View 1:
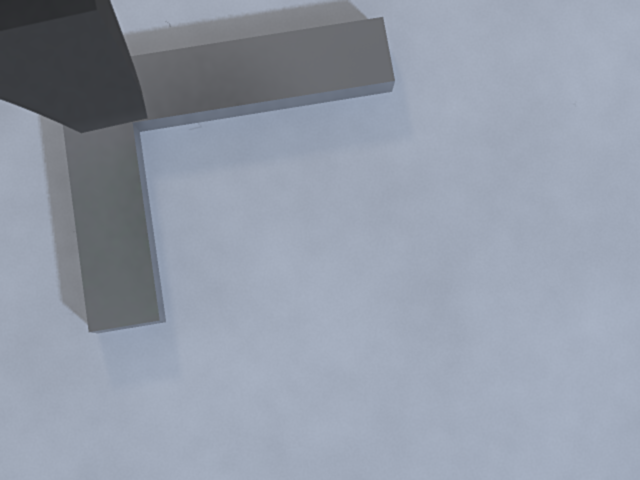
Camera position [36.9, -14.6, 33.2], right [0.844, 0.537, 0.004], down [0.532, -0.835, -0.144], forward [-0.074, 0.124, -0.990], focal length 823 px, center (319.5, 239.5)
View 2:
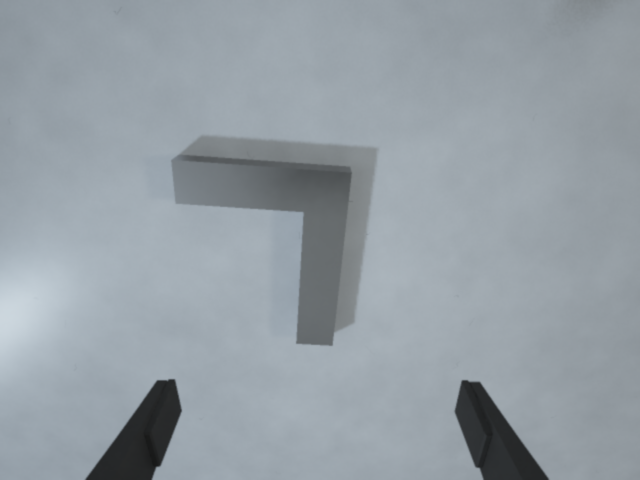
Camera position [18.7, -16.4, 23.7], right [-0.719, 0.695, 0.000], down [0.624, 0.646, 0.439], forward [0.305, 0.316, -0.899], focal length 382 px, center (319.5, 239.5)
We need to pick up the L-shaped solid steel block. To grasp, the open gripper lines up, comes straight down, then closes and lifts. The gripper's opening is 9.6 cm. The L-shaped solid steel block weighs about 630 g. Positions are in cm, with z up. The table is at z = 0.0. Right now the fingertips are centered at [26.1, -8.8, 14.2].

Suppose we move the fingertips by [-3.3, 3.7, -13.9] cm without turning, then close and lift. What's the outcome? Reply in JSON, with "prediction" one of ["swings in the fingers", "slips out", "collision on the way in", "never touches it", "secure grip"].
{"prediction": "collision on the way in"}
